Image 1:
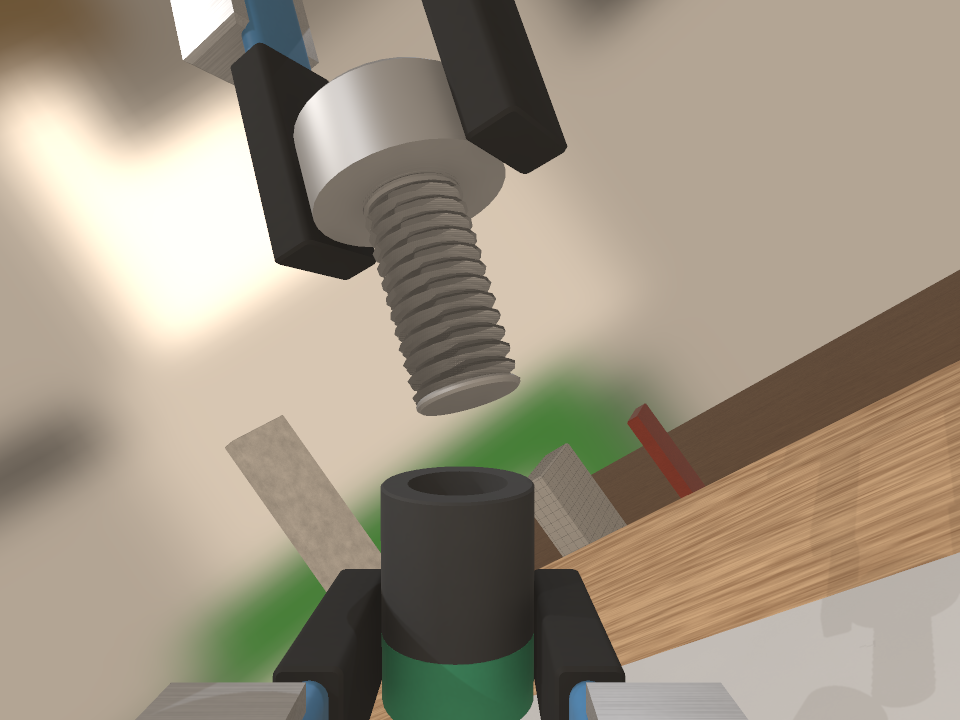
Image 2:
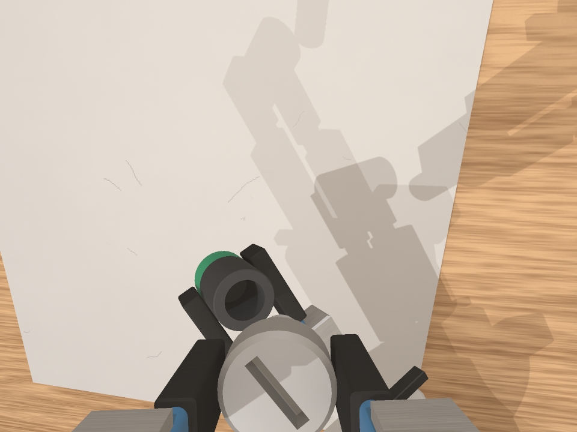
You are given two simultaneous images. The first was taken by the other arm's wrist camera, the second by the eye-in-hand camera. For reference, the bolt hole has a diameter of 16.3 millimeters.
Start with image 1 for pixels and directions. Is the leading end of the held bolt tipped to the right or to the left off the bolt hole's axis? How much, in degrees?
Right, 16°
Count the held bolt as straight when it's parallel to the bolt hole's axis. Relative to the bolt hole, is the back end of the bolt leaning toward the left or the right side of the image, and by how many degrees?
Toward the left side, 16 degrees
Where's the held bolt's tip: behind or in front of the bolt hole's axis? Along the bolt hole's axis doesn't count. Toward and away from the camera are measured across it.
In front
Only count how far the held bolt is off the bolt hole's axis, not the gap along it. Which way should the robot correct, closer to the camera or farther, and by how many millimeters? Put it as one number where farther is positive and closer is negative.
+12.5 mm
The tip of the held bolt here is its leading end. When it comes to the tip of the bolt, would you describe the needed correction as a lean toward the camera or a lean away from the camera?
Away
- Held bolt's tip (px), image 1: [469, 399]
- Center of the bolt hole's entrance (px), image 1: [457, 482]
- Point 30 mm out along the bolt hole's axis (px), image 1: [457, 296]
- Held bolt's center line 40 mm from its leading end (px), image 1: [399, 159]
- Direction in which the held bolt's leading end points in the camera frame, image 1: [0.28, 0.93, -0.25]
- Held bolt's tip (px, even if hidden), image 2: [280, 335]
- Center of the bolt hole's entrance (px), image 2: [245, 300]
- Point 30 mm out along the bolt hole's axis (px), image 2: [274, 329]
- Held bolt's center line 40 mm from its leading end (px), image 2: [277, 380]
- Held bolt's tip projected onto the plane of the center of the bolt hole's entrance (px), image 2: [265, 320]
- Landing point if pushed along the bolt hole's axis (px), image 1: [469, 503]
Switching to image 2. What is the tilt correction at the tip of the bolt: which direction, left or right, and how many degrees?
Left, 23°
